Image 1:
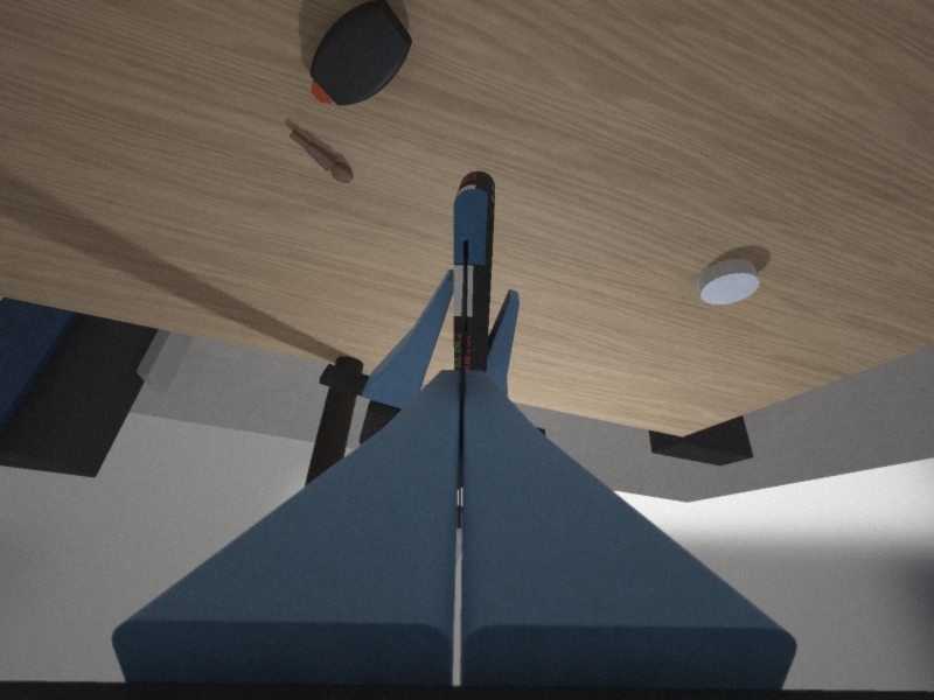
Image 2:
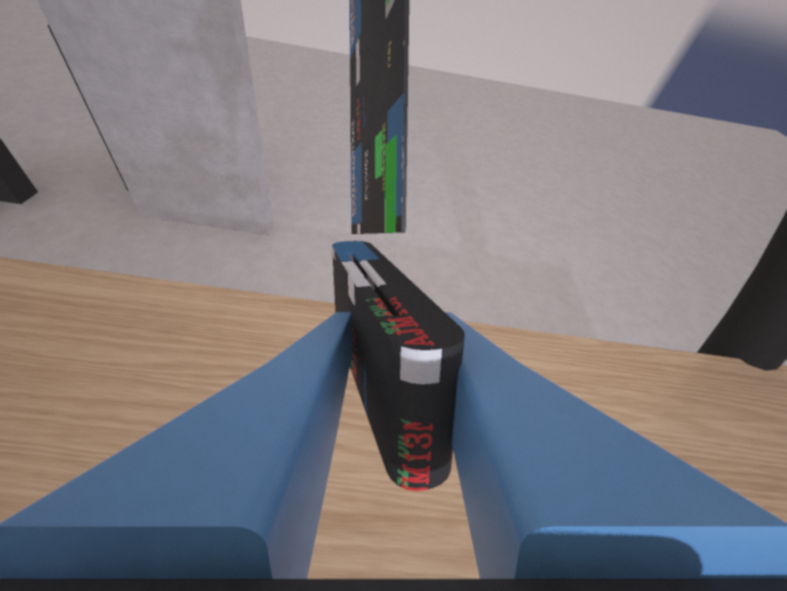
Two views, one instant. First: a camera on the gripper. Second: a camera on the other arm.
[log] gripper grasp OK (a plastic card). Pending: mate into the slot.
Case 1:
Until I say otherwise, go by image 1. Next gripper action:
Tilt the plastic card's back end 2° to the left and 12° further from the camera, pivoting on its tip. Move the plastic card 0.5 mm to the left and 2.5 mm nearer to the camera. Then slide it straight in.
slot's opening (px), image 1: [465, 301]
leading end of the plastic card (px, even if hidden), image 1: [463, 321]
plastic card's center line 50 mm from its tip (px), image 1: [462, 370]
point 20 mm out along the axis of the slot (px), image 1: [461, 324]
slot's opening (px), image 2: [368, 276]
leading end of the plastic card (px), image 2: [371, 233]
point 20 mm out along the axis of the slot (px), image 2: [368, 207]
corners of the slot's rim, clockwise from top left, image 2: [348, 253], [353, 253], [400, 313], [393, 314]
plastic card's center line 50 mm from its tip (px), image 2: [371, 31]
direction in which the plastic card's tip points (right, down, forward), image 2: [-0.01, 0.99, 0.16]
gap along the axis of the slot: 13.2 mm
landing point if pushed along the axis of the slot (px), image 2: [371, 279]
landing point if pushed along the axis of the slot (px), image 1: [465, 307]
